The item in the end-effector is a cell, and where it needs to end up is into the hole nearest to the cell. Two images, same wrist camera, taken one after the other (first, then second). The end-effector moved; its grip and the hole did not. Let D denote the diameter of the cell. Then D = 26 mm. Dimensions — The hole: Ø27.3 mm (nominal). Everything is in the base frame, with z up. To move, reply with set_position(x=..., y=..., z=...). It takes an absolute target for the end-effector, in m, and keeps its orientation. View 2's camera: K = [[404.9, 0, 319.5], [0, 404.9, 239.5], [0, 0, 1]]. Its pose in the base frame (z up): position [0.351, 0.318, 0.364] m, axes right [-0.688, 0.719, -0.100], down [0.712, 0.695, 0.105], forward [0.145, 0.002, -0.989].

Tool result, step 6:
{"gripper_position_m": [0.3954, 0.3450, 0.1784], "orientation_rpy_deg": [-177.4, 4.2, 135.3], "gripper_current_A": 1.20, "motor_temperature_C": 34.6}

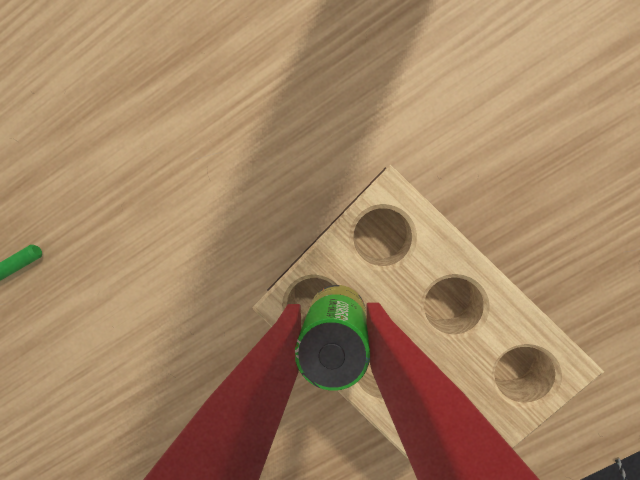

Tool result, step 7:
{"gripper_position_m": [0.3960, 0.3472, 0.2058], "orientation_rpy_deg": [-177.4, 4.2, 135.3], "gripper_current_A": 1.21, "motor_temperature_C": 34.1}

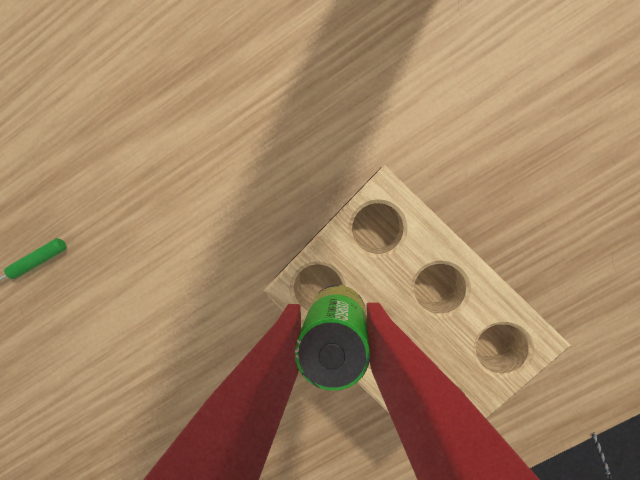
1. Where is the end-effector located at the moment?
[0.3960, 0.3472, 0.2058]

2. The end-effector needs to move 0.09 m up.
set_position(x=0.3960, y=0.3472, z=0.2958)

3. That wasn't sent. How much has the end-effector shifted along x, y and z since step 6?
[0.0006, 0.0022, 0.0274]
